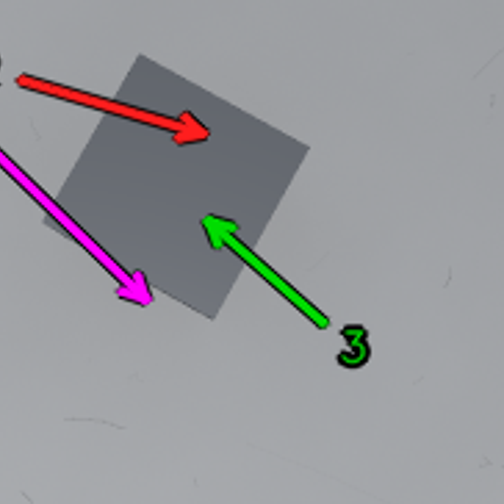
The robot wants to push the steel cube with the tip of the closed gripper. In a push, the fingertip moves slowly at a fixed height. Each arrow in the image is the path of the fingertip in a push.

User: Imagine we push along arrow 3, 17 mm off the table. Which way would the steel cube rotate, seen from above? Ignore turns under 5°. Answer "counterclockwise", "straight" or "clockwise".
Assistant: straight
